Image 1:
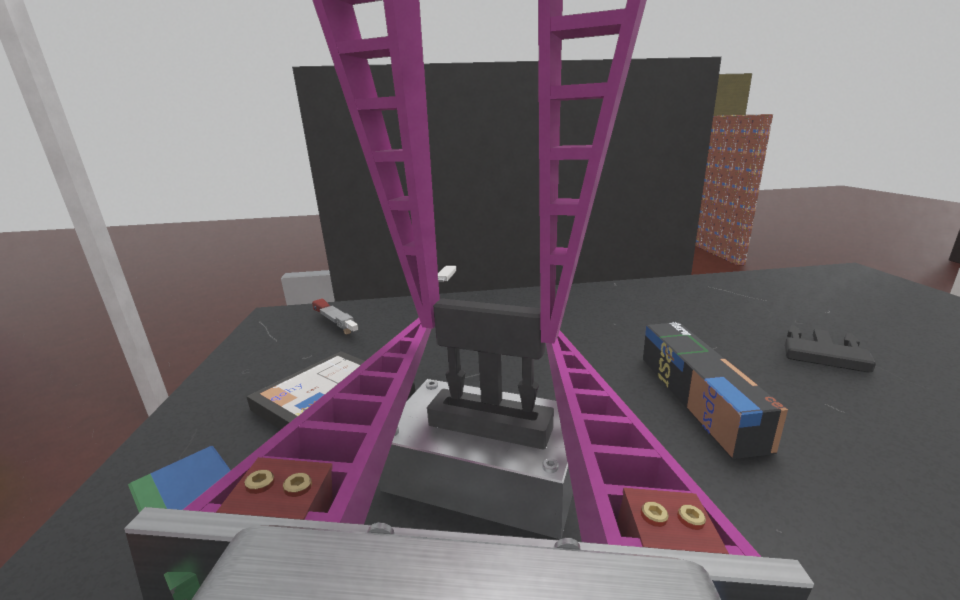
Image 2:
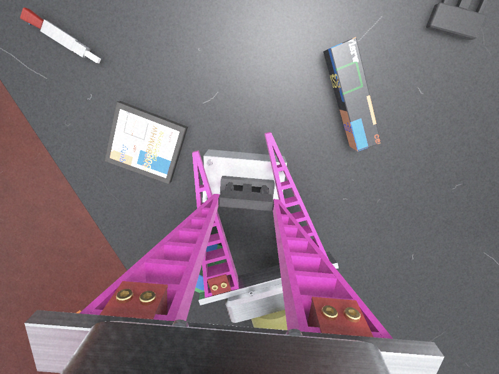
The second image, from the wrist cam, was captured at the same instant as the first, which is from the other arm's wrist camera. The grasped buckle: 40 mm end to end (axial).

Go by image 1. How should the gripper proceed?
Shift the grasped buckle 1.0 mm left and 2.7 mm towards the camera. Then push it straight in.
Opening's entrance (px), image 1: [489, 408]
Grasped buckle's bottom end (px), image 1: [491, 401]
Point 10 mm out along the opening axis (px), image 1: [488, 385]
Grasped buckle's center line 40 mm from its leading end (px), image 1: [487, 306]
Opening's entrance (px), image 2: [247, 188]
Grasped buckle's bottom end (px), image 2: [247, 186]
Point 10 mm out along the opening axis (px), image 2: [246, 192]
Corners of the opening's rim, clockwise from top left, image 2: [225, 184], [269, 187], [268, 193], [225, 189]
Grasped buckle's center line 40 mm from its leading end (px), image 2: [246, 204]
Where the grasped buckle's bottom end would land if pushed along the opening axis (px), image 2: [247, 185]
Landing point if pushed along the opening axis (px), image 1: [491, 403]
